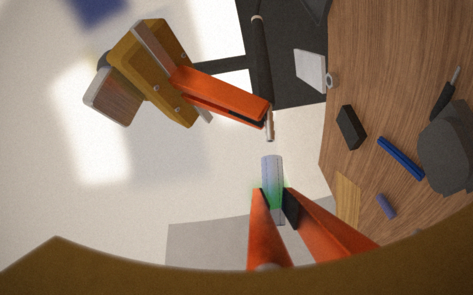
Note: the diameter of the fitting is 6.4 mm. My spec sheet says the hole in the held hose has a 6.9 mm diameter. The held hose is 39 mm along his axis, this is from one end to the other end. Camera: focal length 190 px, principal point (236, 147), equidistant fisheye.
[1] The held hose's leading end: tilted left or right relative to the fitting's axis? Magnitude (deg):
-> 0°

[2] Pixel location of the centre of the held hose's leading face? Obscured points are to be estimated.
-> (271, 157)

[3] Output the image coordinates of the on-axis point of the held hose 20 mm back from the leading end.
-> (273, 191)

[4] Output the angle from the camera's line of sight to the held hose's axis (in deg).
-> 73

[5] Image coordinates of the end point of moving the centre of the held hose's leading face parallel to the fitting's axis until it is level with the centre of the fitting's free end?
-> (270, 140)

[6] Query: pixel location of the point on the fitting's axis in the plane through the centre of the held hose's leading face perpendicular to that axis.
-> (271, 157)
